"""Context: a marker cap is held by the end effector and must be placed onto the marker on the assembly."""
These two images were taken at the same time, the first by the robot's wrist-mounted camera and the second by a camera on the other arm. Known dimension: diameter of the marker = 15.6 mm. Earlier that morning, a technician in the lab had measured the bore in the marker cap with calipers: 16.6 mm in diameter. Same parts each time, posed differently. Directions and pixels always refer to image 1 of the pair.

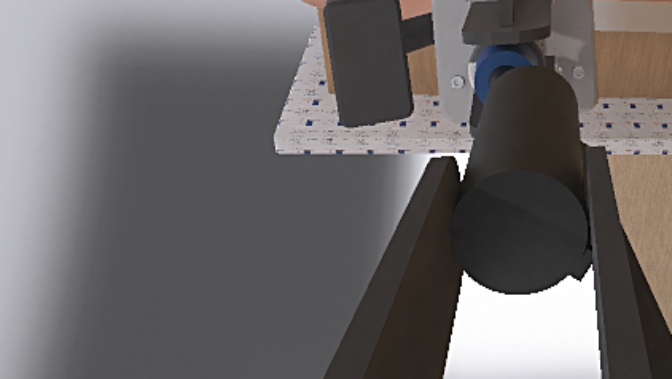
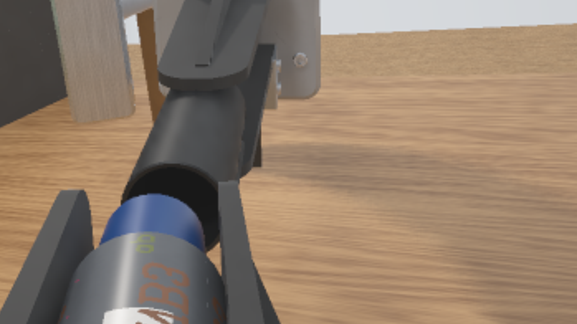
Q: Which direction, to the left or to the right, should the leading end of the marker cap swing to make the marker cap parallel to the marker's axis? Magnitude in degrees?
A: left, 2.6°
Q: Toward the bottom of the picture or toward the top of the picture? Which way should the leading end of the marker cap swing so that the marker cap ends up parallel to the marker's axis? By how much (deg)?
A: down, 7.4°
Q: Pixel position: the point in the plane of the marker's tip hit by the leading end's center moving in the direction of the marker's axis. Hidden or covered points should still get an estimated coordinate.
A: (531, 99)
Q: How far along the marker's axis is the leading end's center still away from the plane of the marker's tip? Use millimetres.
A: 9.7 mm

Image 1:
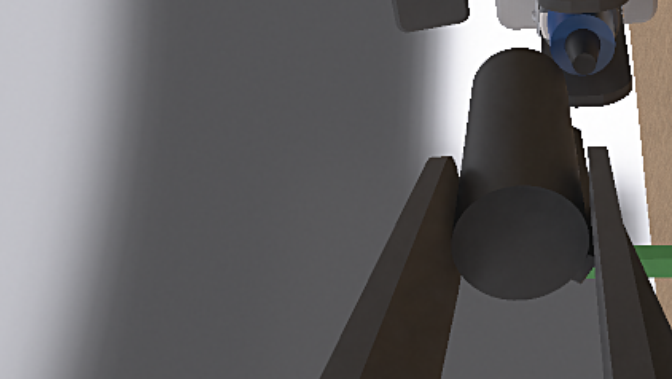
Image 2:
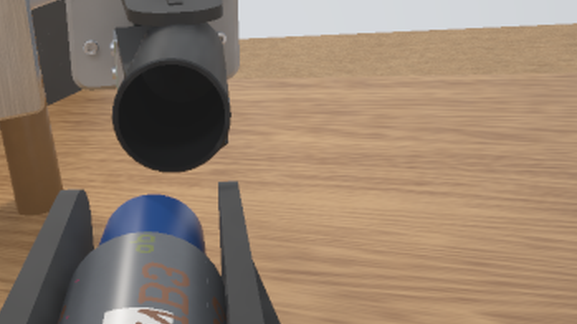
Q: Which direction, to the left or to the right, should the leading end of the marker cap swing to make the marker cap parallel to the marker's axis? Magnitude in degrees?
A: right, 2.7°
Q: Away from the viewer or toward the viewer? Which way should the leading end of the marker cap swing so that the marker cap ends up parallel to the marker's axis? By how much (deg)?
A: away, 0.8°
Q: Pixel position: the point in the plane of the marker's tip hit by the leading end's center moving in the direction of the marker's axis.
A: (520, 80)
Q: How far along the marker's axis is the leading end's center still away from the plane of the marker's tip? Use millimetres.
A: 4.5 mm

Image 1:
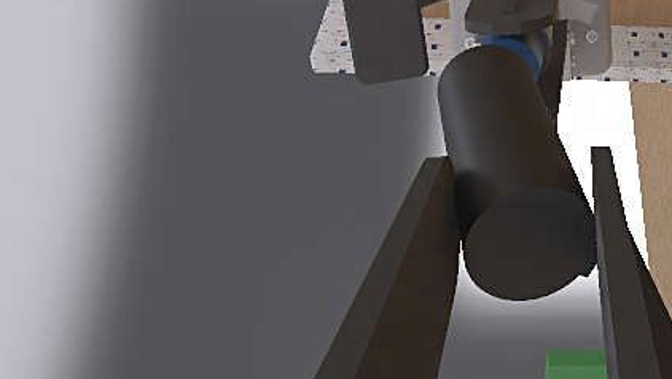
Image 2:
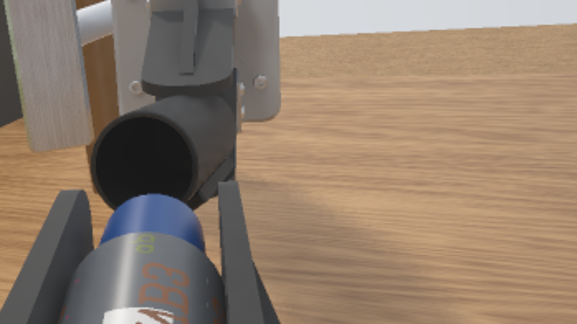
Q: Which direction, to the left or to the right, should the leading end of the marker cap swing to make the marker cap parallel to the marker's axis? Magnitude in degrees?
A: right, 15.0°
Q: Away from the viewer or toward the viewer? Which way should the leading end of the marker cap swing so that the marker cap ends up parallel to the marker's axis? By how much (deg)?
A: away, 5.9°
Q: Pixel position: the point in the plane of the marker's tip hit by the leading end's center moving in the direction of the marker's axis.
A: (490, 72)
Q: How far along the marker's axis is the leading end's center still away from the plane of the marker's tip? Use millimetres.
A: 10.7 mm

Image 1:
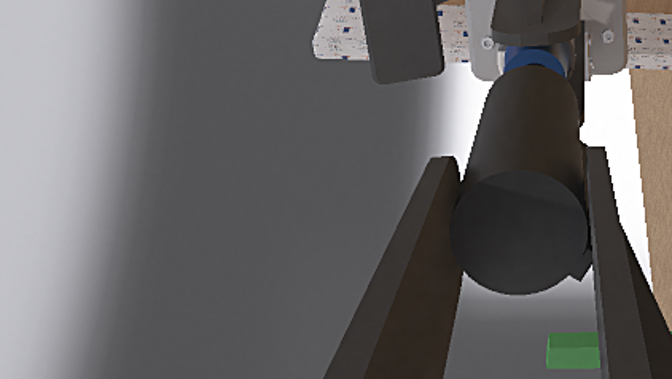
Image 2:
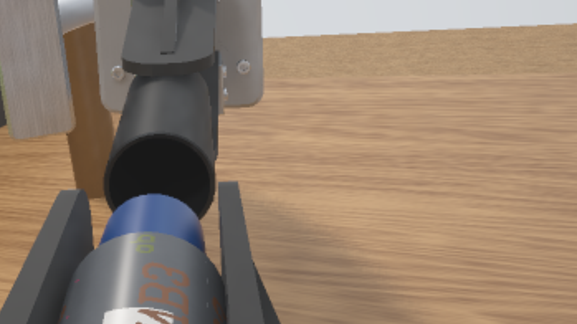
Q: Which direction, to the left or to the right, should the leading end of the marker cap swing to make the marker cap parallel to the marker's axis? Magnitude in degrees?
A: 0.0°
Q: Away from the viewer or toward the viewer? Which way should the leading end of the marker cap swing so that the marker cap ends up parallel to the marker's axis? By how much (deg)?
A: 0.0°
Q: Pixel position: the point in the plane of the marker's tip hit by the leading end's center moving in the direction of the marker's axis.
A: (532, 94)
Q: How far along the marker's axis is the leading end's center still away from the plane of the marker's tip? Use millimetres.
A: 8.7 mm

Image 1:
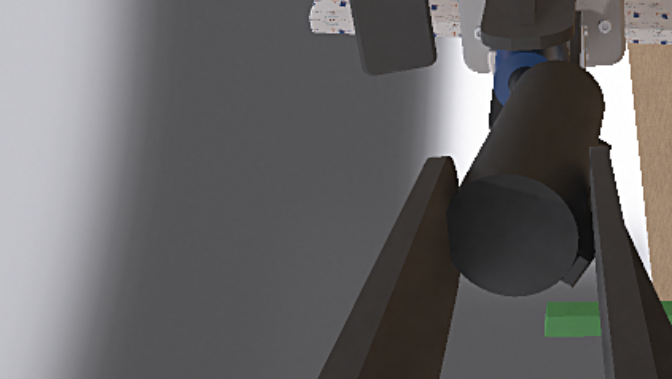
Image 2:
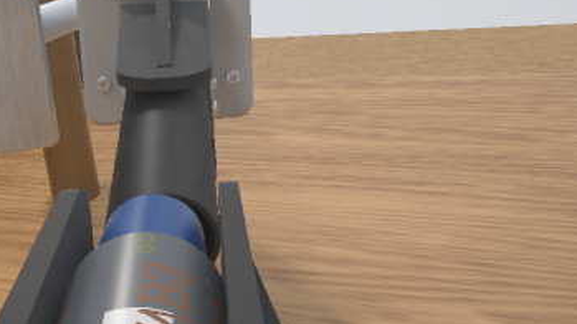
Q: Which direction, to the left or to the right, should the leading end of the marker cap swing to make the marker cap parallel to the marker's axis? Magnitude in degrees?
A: left, 8.0°
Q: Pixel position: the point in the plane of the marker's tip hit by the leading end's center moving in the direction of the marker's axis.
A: (558, 101)
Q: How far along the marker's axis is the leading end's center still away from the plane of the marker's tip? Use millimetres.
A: 1.4 mm
